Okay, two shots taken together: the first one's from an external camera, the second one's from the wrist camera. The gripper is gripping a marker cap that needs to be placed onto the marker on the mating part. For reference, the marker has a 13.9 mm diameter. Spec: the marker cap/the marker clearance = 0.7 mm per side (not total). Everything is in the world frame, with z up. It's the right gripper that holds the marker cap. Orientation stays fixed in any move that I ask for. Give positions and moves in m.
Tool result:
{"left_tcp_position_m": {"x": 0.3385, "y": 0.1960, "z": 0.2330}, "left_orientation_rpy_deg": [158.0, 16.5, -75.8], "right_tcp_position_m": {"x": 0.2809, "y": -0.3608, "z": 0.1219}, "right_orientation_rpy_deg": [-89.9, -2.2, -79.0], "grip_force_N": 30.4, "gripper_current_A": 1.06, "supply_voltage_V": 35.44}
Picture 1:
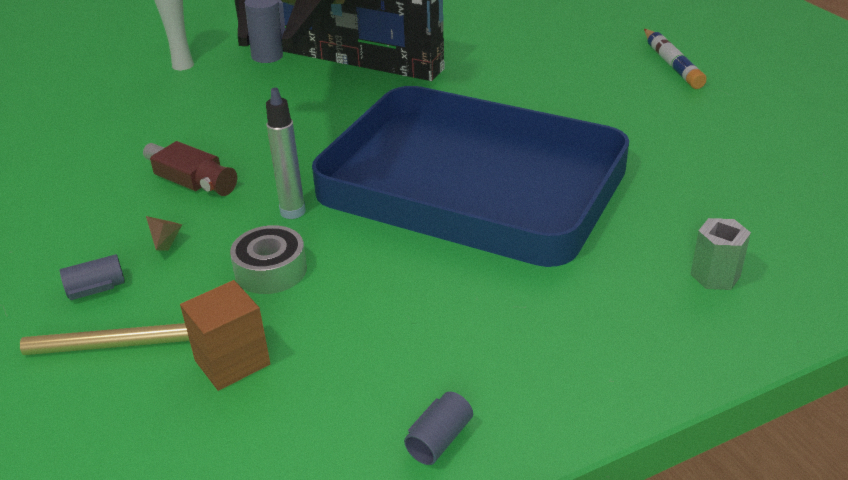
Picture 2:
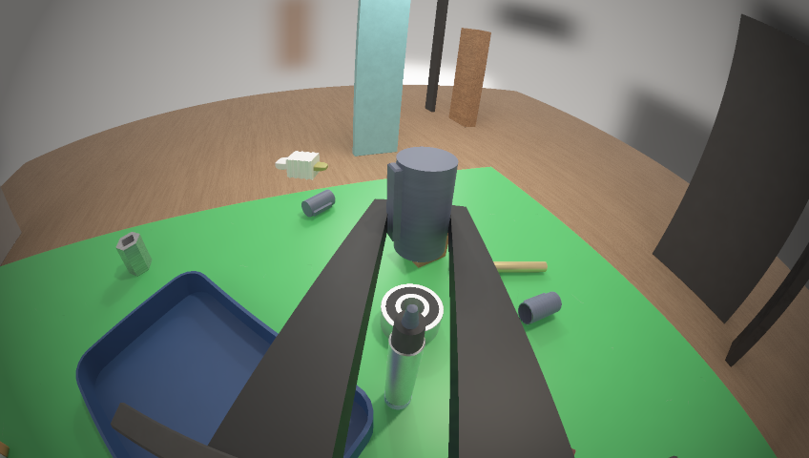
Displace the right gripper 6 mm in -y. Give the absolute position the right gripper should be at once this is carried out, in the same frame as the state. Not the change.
{"x": 0.2809, "y": -0.3668, "z": 0.1219}
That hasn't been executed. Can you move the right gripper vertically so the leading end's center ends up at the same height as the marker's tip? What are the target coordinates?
{"x": 0.2809, "y": -0.3608, "z": 0.0977}
